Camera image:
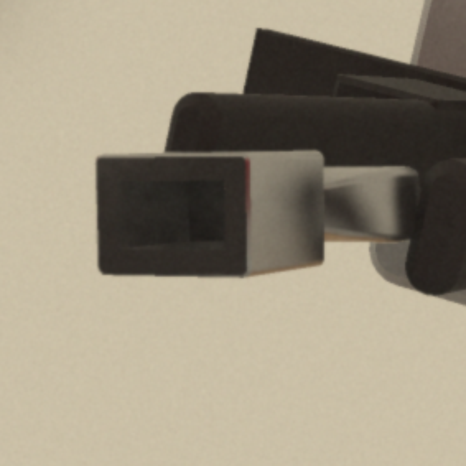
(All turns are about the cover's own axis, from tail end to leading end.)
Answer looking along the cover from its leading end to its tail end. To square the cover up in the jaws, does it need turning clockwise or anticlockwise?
Clockwise

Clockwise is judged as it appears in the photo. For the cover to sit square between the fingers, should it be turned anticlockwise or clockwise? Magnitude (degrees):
14 degrees clockwise
